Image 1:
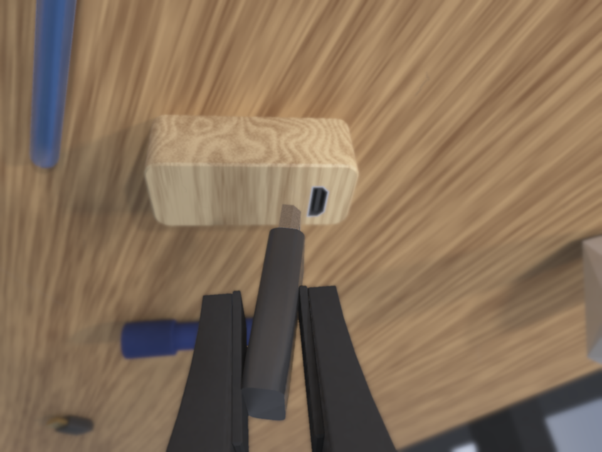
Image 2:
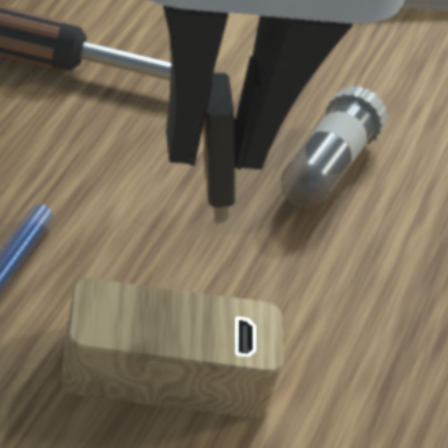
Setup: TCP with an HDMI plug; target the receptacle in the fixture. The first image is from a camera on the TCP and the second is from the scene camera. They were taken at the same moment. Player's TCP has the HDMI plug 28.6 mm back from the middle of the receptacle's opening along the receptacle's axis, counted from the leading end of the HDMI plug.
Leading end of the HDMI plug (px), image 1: (292, 222)
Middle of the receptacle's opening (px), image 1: (318, 202)
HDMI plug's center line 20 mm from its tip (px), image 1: (281, 292)
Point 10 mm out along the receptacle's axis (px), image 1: (321, 225)
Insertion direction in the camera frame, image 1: [-0.09, -0.79, 0.61]
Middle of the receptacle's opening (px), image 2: (245, 337)
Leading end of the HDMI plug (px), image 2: (220, 207)
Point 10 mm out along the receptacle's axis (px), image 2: (251, 314)
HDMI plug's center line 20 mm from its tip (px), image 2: (219, 158)
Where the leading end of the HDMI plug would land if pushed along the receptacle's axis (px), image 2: (204, 273)
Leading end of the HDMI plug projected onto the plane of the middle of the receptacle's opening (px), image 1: (284, 144)

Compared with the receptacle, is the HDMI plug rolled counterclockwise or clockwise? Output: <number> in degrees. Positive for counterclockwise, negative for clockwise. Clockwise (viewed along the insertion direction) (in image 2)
5

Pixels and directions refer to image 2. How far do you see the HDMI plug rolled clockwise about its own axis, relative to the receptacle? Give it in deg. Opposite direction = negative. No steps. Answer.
-5

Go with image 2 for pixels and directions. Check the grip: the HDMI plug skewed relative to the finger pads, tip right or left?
Right

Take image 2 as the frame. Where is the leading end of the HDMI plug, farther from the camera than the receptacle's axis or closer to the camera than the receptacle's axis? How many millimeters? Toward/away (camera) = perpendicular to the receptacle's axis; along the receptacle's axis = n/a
22.6 mm farther

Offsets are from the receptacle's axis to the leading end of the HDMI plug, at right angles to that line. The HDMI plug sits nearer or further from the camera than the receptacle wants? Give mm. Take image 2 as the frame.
Further, 22.6 mm.

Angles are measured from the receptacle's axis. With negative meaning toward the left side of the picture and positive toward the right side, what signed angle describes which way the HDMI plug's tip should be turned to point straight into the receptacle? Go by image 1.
-11°

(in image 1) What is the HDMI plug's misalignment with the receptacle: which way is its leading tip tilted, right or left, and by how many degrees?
Right, 11 degrees
